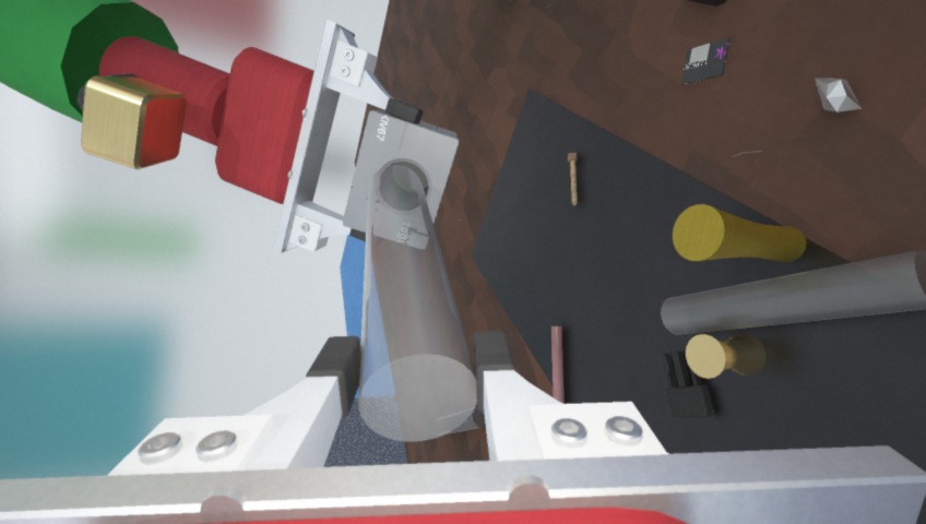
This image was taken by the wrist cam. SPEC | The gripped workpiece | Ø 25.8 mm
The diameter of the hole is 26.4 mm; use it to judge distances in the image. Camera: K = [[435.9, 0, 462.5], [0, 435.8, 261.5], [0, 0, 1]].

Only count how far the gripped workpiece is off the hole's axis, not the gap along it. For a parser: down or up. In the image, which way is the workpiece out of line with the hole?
up
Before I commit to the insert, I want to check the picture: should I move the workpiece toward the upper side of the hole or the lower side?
Move it toward the lower side in the picture.
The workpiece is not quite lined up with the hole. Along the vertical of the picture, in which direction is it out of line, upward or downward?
Upward
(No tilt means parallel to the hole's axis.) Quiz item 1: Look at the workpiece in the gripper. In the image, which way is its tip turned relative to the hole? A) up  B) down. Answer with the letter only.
A
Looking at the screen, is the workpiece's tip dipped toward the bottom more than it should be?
No
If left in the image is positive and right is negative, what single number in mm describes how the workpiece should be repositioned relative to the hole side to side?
-1.0 mm
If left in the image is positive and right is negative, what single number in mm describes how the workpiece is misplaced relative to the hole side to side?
+1.0 mm
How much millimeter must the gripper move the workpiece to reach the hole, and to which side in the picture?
1.0 mm to the right
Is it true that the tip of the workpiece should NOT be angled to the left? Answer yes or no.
yes
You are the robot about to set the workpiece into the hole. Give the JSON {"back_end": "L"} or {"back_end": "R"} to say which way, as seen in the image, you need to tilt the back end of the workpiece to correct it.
{"back_end": "L"}
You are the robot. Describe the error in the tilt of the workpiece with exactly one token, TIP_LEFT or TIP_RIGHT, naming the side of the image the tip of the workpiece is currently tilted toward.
TIP_LEFT
